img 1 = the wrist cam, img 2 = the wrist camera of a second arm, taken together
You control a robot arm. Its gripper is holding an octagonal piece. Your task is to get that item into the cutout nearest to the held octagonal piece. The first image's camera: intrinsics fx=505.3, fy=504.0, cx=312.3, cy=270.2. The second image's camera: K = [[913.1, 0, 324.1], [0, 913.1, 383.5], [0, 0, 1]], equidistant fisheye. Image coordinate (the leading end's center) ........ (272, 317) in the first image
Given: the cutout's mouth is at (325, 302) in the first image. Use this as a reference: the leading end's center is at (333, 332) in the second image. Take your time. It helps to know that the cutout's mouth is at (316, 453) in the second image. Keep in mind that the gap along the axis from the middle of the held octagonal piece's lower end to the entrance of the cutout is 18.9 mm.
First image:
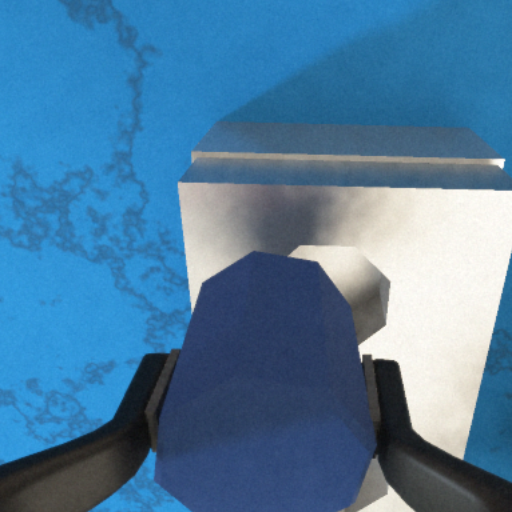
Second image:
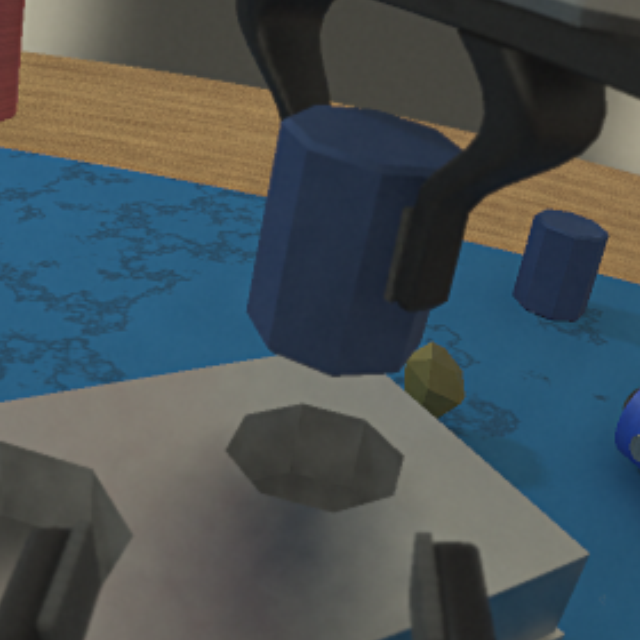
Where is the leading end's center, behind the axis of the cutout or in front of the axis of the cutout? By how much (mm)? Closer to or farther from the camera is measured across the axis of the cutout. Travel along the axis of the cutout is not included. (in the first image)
7.1 mm in front
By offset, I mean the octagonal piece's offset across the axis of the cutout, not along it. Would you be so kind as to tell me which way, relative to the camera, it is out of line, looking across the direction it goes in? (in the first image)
Toward the camera
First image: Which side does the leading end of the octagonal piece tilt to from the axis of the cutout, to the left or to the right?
Left
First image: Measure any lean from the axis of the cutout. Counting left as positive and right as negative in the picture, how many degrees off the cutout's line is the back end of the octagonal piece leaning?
-3°
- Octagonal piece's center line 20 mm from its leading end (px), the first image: (269, 377)
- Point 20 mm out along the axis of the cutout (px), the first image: (326, 349)
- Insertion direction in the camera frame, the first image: [0.02, -0.48, 0.88]
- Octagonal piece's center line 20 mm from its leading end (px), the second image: (354, 240)
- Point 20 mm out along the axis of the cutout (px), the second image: (334, 364)
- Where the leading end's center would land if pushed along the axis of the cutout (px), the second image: (317, 413)
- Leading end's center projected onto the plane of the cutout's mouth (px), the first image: (279, 275)
